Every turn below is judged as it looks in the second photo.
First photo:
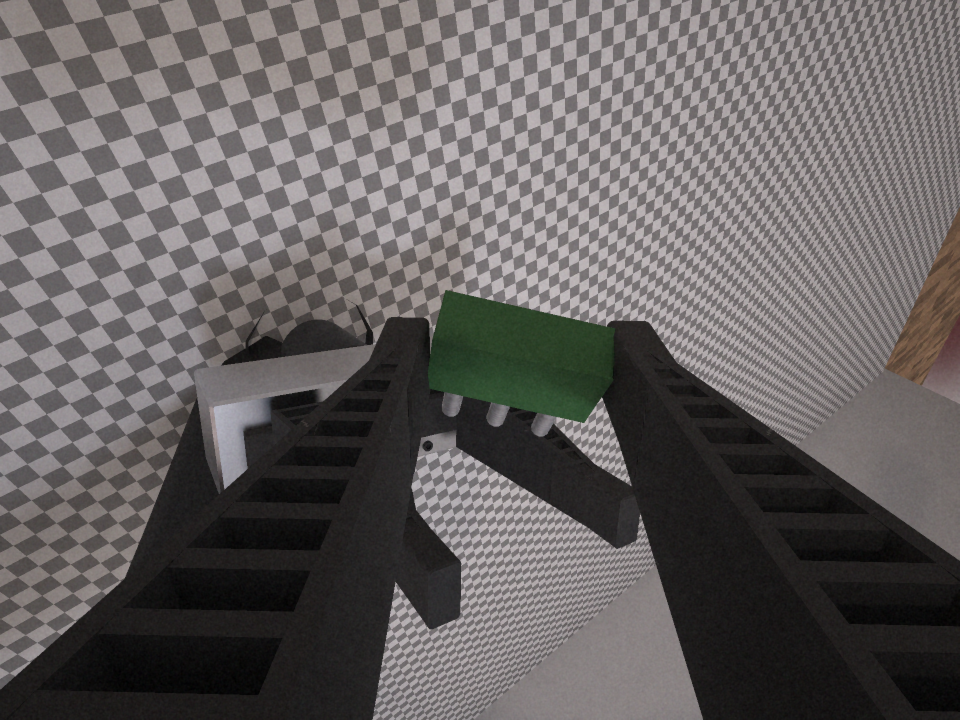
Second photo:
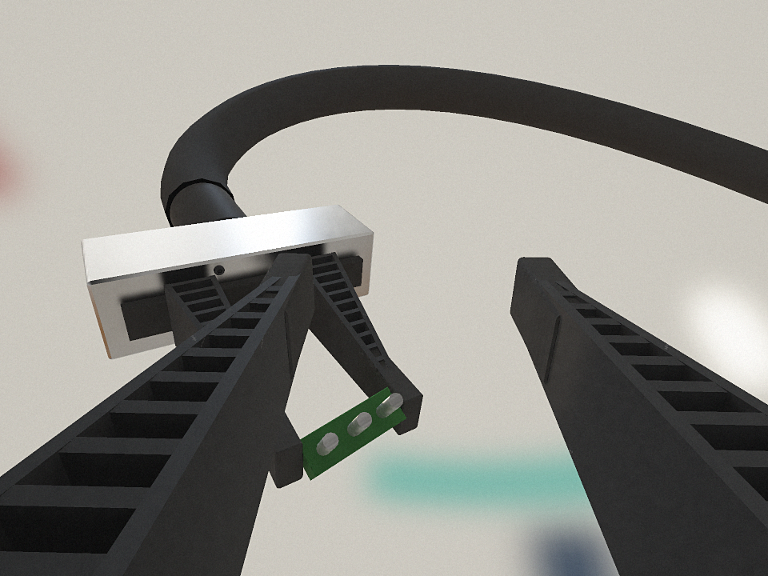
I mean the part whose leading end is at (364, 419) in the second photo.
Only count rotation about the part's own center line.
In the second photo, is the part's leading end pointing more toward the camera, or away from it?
Toward

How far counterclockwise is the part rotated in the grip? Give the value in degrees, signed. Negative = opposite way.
+9
